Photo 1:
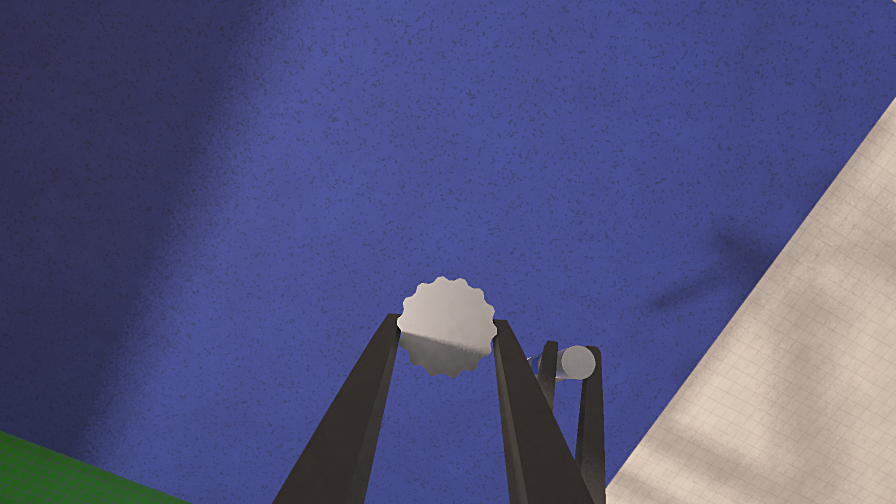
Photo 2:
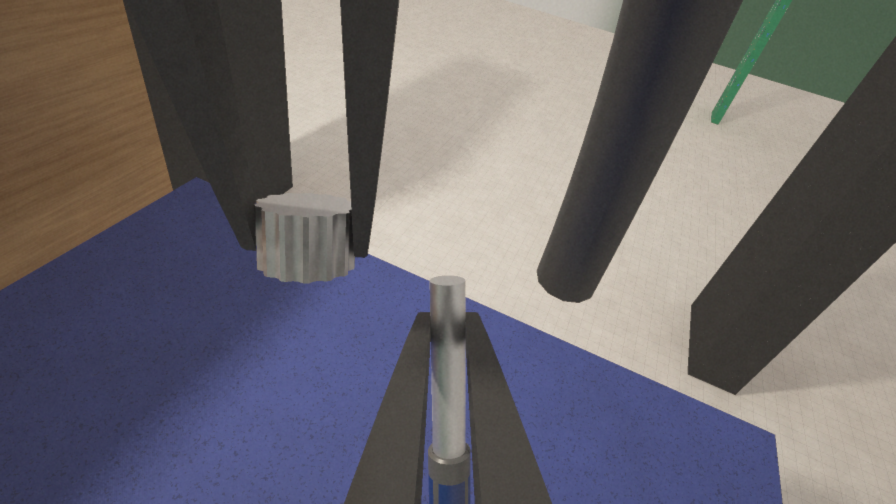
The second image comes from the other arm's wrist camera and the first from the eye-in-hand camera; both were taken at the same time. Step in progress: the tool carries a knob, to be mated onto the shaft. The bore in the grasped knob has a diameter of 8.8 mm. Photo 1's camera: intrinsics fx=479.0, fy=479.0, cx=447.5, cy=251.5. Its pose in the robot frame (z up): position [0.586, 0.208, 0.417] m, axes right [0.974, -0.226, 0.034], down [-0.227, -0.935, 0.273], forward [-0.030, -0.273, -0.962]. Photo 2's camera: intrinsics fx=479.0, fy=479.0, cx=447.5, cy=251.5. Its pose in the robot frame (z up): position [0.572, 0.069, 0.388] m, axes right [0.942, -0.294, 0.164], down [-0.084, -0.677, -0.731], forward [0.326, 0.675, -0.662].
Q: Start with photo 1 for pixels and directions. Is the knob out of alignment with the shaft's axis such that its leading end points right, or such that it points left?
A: Left
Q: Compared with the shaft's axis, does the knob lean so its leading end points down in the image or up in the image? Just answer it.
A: Up
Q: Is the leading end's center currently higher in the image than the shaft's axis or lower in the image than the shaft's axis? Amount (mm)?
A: Higher, 9.5 mm
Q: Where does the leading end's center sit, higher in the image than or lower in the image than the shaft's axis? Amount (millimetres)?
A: Higher, 9.5 mm
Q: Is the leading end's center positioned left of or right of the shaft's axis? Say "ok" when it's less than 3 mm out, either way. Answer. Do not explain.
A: Left
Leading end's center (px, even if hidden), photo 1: [447, 324]
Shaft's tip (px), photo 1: [578, 362]
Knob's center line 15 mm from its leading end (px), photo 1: [446, 326]
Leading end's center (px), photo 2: [307, 264]
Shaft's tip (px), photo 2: [447, 280]
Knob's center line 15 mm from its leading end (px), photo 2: [307, 205]
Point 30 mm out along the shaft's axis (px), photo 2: [446, 150]
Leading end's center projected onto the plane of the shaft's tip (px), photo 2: [308, 275]
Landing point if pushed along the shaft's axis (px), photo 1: [448, 326]
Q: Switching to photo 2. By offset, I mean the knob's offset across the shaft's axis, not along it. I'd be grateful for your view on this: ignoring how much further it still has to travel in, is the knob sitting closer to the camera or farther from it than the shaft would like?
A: farther
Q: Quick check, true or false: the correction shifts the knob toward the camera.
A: True
